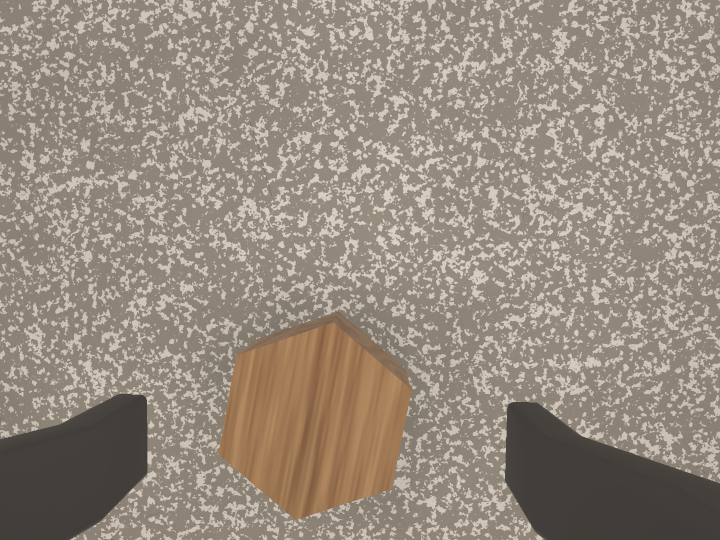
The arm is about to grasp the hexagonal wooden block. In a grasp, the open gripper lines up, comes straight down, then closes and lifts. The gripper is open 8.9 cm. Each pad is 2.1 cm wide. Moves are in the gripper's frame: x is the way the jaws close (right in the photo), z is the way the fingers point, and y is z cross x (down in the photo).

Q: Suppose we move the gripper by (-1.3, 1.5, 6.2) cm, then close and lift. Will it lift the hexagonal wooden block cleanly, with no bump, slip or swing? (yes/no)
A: yes
